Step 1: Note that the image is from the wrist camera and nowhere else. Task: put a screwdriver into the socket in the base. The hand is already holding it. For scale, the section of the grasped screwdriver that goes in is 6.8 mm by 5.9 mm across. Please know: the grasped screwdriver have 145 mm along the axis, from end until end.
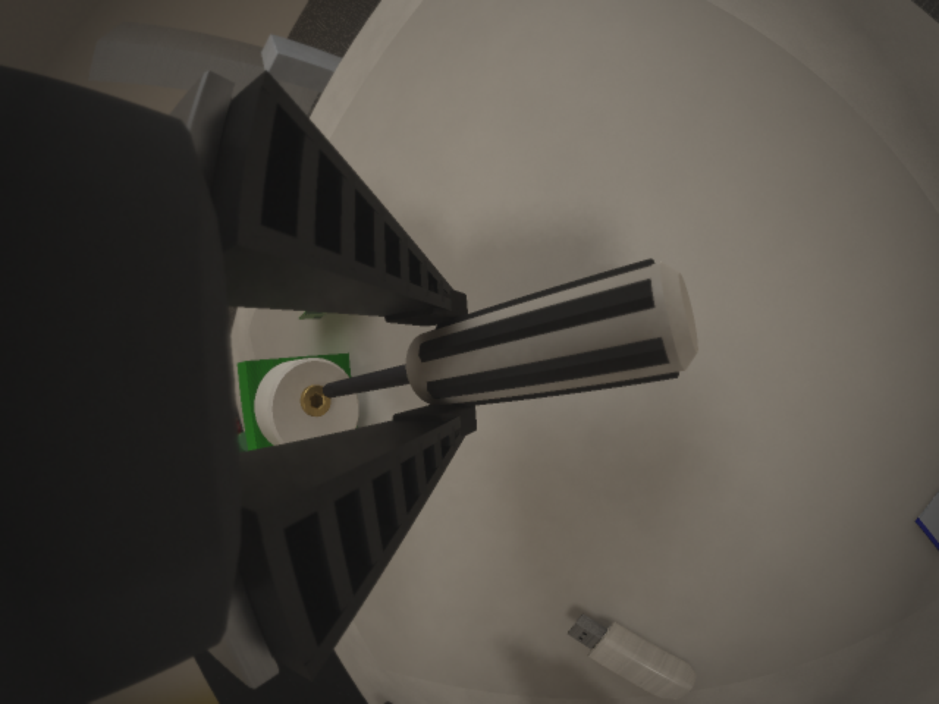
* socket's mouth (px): (317, 400)
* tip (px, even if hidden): (328, 390)
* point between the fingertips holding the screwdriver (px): (448, 363)
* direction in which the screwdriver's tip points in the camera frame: [-0.75, 0.18, 0.64]
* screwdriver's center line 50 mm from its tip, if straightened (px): (392, 391)
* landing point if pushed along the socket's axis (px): (323, 390)
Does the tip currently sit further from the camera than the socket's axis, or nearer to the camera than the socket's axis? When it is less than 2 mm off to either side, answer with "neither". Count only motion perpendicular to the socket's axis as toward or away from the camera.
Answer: further
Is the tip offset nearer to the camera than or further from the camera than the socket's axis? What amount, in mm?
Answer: further, 3 mm
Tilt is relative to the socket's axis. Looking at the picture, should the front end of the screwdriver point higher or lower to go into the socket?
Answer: higher
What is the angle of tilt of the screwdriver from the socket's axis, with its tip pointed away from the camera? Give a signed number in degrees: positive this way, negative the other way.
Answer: 0
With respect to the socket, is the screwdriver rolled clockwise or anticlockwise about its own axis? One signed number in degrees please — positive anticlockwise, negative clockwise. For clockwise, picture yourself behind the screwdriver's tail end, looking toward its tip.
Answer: -2
